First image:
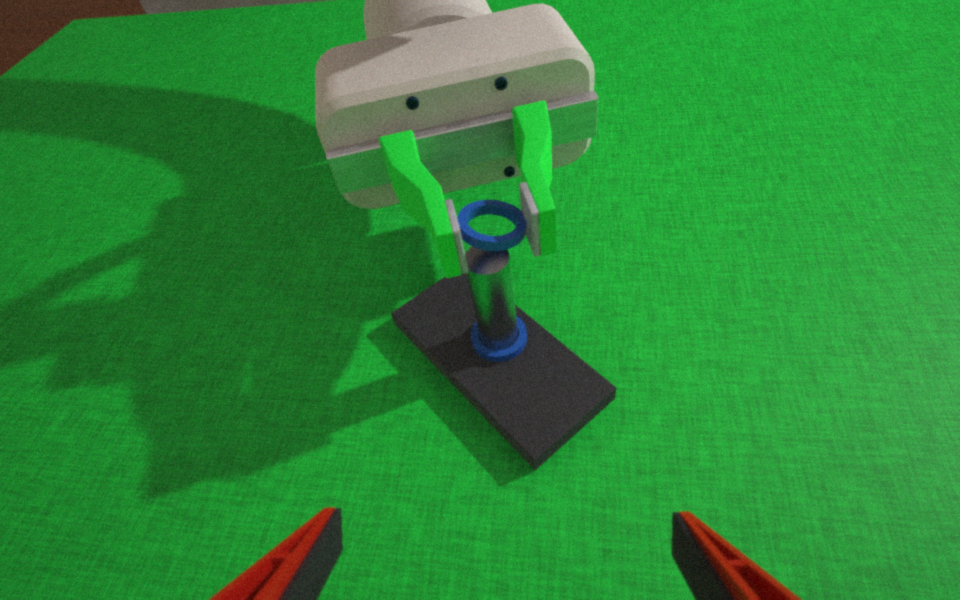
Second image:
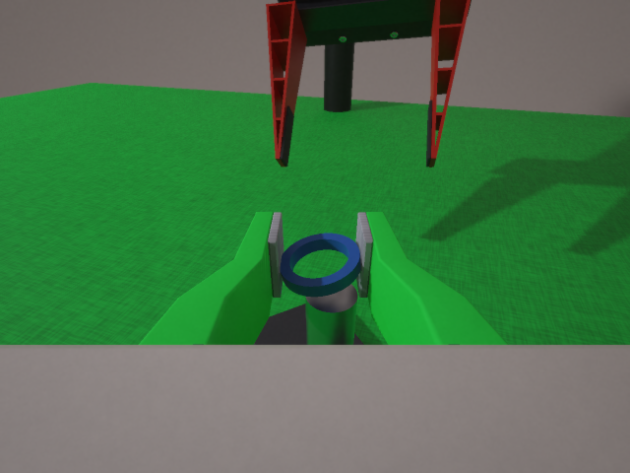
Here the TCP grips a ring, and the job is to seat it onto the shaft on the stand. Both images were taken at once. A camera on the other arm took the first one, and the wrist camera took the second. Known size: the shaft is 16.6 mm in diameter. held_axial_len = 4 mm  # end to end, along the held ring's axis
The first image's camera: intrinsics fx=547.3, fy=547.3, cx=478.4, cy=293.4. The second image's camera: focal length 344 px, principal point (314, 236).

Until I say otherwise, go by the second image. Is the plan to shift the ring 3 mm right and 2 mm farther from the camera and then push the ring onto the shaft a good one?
No. Swing the ring's rear end 10 degrees right and 4 degrees farther from the camera, pivoting on its lower end. Then make that move, and push it straight on.
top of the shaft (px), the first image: (486, 257)
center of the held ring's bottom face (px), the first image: (491, 229)
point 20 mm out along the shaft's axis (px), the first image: (479, 216)
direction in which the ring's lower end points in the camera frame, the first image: [-0.05, 0.71, 0.70]
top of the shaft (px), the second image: (331, 294)
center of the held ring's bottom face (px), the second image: (321, 268)
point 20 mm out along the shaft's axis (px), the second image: (333, 241)
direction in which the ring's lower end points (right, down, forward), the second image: [0.18, 0.80, 0.57]
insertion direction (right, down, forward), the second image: [0.00, 0.85, 0.53]
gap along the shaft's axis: 11 mm
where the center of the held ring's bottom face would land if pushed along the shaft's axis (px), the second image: (321, 297)
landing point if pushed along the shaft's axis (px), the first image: (494, 252)
